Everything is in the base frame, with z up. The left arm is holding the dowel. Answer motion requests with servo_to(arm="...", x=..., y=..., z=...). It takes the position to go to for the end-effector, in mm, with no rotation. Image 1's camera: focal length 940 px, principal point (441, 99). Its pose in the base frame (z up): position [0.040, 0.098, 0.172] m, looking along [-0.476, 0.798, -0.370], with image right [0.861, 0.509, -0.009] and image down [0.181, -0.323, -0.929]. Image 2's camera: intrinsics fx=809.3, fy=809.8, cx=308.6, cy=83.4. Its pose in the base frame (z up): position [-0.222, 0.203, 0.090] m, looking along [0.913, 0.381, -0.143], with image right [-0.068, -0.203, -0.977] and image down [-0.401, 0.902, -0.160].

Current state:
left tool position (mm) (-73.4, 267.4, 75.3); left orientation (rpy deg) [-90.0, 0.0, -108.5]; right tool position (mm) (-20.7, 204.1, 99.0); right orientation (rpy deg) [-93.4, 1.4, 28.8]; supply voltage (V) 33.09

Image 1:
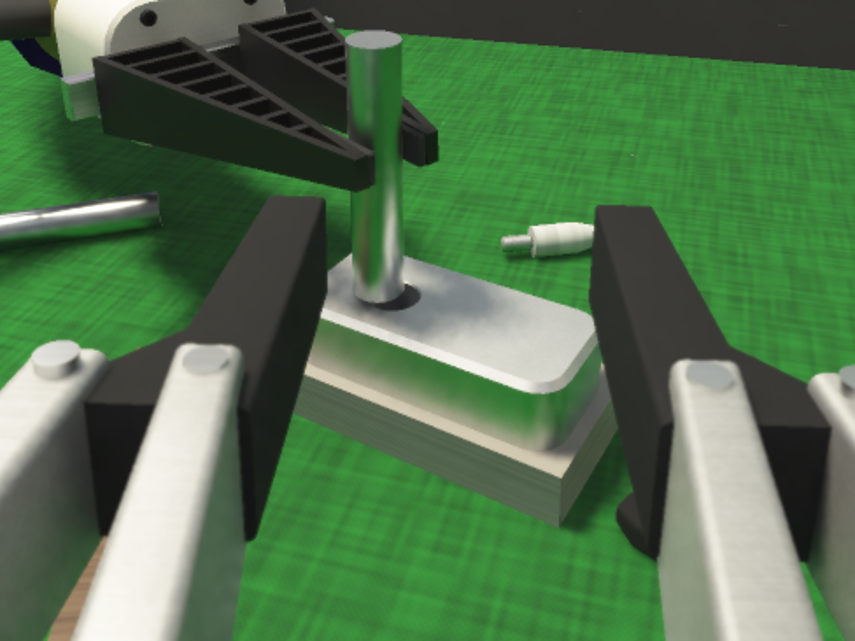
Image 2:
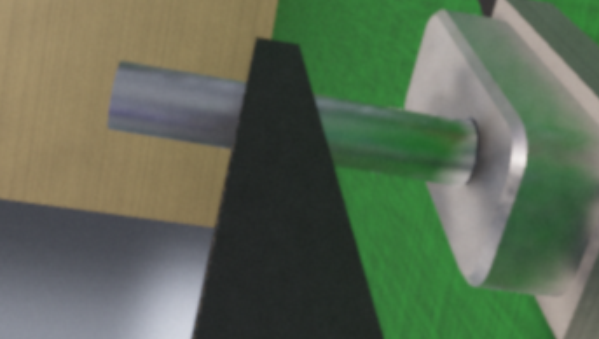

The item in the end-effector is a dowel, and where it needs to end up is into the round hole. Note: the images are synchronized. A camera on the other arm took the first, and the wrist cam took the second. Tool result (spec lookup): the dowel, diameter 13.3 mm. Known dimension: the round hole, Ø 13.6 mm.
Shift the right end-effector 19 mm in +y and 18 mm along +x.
servo_to(arm="right", x=-2.7, y=223.1, z=99.0)

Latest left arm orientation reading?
[-90.0, 0.0, -108.5]
